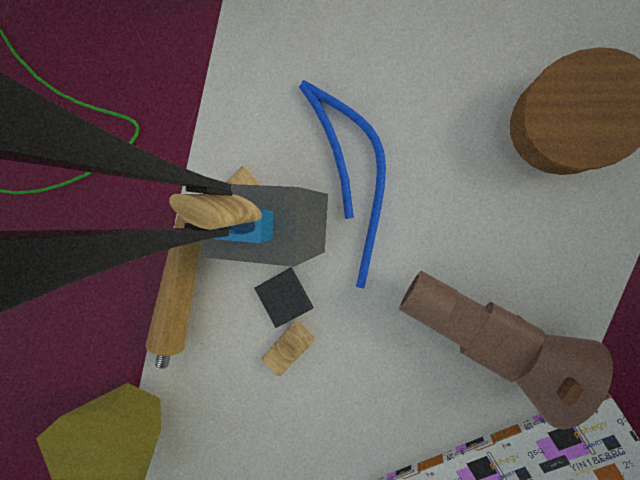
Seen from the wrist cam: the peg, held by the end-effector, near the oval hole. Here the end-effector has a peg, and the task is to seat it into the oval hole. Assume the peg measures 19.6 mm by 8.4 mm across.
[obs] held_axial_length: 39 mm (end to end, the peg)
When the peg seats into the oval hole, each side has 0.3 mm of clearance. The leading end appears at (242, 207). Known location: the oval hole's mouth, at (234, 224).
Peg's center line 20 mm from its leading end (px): (221, 209)
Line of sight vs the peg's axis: 23°
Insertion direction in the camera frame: [0.25, -0.08, 0.96]
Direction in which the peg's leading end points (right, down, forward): [0.18, -0.13, 0.97]
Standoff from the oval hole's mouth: 11 mm
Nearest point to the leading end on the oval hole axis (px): (222, 225)

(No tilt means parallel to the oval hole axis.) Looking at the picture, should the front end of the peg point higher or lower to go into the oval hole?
lower

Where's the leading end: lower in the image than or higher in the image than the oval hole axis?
Higher

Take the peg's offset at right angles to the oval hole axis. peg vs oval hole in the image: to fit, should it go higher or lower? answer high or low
low

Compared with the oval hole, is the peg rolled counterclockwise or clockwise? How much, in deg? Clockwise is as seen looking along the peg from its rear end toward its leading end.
Clockwise, 24°

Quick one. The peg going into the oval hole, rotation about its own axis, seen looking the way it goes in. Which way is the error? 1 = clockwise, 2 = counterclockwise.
1

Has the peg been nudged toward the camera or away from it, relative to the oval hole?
Toward it

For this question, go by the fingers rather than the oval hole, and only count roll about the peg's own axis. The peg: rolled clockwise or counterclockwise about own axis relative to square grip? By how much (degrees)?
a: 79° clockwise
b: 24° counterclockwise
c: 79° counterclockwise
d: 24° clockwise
d

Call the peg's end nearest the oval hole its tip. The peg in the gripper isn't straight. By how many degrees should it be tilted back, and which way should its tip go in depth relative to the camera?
4°, tip toward the camera
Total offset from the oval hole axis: 13 mm
